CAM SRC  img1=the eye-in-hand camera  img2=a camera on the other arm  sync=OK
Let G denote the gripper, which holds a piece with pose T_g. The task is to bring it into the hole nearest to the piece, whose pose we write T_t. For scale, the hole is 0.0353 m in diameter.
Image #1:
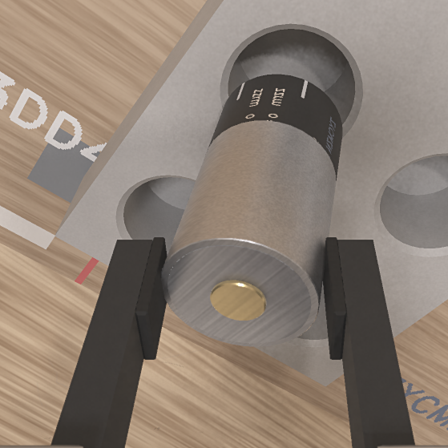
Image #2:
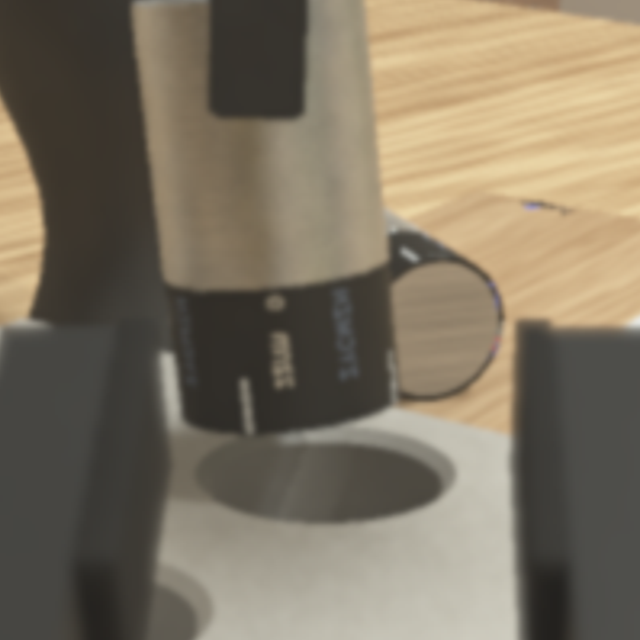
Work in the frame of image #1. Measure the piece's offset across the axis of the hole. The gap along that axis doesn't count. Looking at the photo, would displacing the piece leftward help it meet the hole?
No

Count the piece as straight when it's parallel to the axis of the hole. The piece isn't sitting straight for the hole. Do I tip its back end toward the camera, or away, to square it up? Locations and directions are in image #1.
Toward

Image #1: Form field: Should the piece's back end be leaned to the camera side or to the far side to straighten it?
The back end should be leaned 6° to the camera side.

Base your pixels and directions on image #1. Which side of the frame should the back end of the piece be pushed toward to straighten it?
Right

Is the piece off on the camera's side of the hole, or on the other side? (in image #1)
the other side

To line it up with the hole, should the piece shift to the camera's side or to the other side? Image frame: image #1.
the camera's side

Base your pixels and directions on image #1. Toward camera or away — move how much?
5.1 mm toward the camera.
